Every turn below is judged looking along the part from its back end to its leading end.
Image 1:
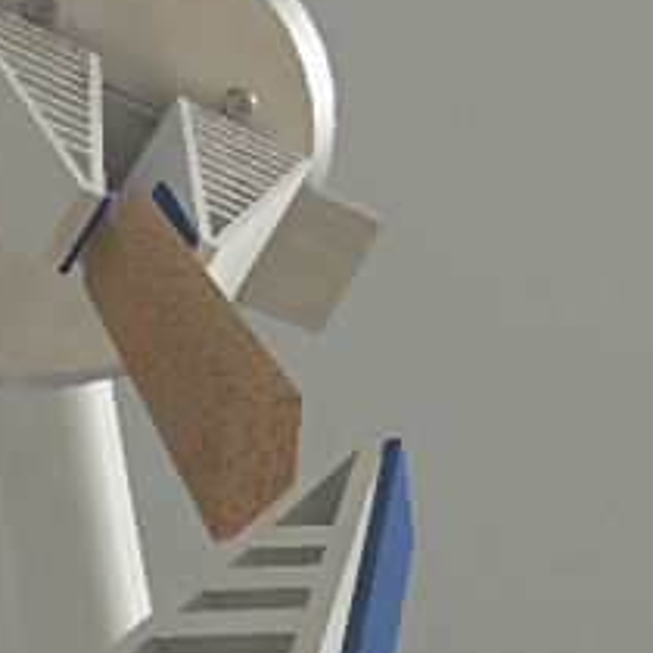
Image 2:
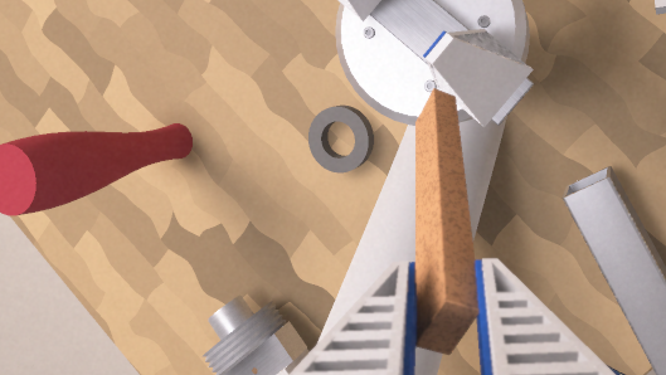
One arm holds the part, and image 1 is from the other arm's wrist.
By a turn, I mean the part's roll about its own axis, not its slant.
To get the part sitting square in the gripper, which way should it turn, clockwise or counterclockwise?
counterclockwise

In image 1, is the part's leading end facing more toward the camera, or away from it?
toward
